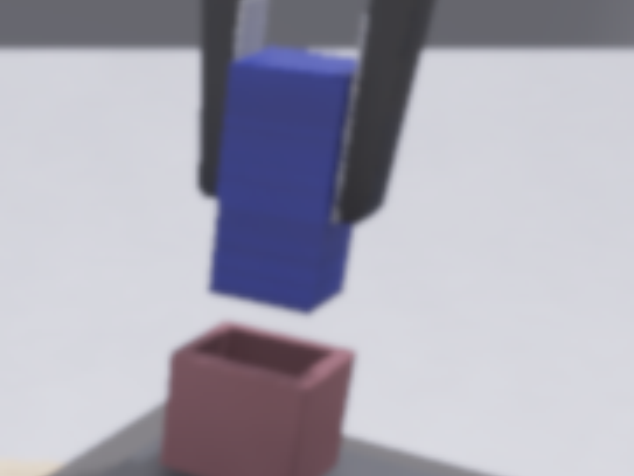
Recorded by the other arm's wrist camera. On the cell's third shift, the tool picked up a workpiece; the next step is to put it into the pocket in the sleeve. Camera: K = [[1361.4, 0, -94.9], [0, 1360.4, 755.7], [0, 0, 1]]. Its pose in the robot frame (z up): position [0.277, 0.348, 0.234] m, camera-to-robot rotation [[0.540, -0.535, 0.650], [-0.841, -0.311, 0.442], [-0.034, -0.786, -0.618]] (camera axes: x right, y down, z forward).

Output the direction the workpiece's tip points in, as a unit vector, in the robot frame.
[0.00, 0.00, -1.00]

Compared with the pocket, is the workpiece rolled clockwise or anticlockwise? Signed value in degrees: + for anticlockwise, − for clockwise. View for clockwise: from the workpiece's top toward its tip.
1

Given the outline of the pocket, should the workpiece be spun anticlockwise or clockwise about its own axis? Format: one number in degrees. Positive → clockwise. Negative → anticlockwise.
1

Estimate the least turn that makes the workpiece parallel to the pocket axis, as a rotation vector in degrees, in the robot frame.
[0, 0, 0]

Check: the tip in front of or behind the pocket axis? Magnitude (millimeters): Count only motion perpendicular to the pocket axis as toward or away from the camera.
behind, 1.7 mm

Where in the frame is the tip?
(274, 294)

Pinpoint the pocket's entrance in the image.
(263, 351)

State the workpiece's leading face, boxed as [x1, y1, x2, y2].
[210, 275, 340, 316]

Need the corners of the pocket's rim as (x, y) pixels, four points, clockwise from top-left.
(191, 350), (231, 326), (335, 351), (297, 377)

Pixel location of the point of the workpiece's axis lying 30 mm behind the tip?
(299, 111)

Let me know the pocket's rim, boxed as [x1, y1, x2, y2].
[191, 326, 335, 377]

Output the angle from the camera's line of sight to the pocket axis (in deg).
69°

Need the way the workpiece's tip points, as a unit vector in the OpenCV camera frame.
[0.03, 0.79, 0.62]

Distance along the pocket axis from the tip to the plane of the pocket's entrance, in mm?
9.6 mm

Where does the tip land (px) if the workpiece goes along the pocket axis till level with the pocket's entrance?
(267, 347)

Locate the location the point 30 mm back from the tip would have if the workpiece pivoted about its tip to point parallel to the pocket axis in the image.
(299, 111)
